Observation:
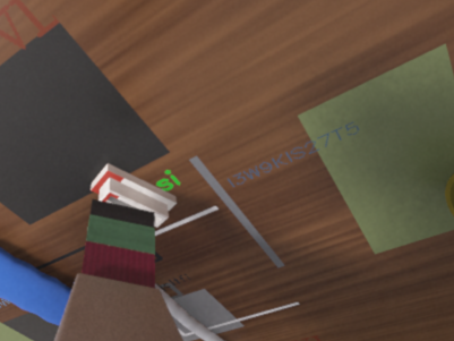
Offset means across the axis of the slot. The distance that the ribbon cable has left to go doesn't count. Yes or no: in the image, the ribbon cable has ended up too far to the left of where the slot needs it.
Yes
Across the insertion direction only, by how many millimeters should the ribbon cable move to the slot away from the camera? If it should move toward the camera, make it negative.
+12.9 mm
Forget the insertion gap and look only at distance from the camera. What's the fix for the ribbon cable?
Move it away from the camera.
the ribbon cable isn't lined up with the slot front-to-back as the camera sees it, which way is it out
forward, toward the camera
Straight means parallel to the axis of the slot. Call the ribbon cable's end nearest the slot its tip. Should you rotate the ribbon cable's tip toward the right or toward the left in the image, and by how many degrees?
Toward the left, 3°
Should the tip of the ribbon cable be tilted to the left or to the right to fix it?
The tip should be tilted to the left.
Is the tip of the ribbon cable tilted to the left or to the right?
The tip is tilted to the right.
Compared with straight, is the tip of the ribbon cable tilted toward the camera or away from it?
The tip is tilted 11° toward the camera.
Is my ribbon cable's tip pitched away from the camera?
No.
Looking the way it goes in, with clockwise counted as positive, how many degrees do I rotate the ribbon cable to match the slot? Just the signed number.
+16
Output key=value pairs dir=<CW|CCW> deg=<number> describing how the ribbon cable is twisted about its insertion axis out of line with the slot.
dir=CCW deg=16
